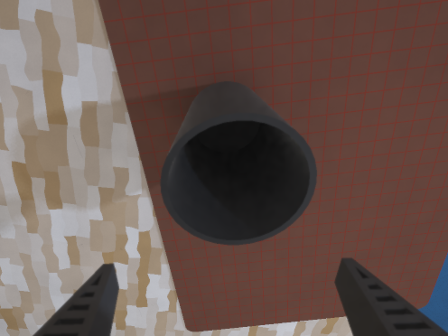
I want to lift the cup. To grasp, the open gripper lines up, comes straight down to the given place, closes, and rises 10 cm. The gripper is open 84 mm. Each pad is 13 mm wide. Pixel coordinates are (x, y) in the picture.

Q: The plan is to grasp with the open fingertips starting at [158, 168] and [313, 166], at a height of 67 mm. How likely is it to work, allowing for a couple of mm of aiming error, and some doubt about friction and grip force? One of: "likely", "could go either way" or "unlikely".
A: likely
